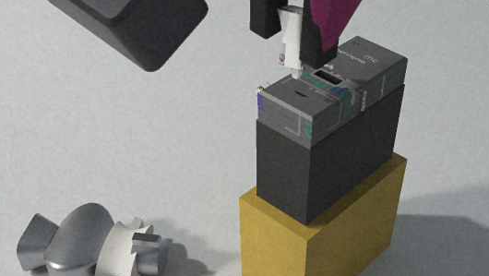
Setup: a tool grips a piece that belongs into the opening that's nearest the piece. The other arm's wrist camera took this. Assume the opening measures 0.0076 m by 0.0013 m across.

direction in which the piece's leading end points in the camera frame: [-0.02, 0.83, 0.55]
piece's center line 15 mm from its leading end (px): [295, 39]

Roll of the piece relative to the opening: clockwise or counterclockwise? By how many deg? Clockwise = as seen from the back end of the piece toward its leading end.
Hard to tell from this view: somewhere between 15.0° clockwise and 13.0° counterclockwise. A closer look or another angle would help.

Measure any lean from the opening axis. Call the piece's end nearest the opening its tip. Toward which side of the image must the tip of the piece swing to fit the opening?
Left

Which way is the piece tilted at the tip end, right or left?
Right
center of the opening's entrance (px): [300, 94]
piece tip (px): [295, 78]

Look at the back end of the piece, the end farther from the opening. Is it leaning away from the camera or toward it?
Away
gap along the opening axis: 9.2 mm
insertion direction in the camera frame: [-0.06, 0.71, 0.71]
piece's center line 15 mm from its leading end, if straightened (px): [296, 43]

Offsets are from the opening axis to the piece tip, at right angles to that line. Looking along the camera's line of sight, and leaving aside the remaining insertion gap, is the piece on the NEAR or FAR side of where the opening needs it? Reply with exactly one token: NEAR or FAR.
NEAR

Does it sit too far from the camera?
No.
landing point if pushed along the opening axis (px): [294, 98]
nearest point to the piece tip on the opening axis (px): [301, 74]
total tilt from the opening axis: 11.7°
